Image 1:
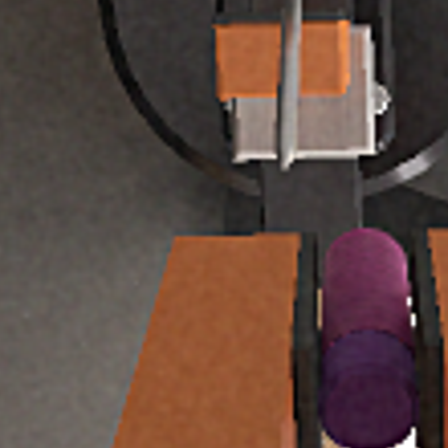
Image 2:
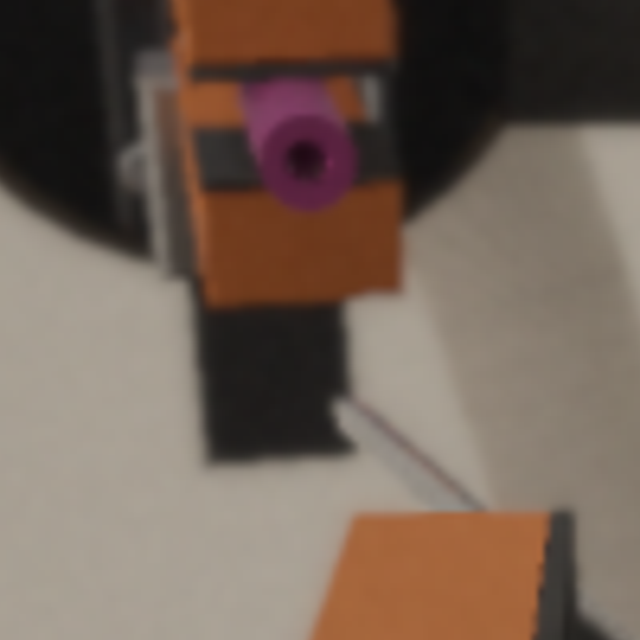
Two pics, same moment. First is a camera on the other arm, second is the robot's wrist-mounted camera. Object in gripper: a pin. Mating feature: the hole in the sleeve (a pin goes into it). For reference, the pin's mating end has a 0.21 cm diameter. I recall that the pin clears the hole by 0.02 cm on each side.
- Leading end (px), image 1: (284, 166)
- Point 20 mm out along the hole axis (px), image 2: (334, 232)

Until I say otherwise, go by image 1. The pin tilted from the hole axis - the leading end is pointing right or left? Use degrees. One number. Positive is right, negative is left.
1
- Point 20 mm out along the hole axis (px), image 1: (362, 186)

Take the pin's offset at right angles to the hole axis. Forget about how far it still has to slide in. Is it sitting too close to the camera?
No
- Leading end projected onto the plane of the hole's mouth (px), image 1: (270, 282)
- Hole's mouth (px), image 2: (307, 162)

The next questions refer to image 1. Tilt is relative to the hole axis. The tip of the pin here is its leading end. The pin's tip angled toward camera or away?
away

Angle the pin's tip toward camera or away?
toward
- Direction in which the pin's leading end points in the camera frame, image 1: [0.04, 0.59, -0.81]
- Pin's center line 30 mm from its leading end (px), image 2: (538, 581)
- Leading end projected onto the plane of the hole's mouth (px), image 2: (300, 272)
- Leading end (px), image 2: (339, 401)
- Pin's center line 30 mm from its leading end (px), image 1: (290, 29)
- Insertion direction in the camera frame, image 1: [0.03, 0.41, -0.91]
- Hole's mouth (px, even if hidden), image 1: (365, 267)
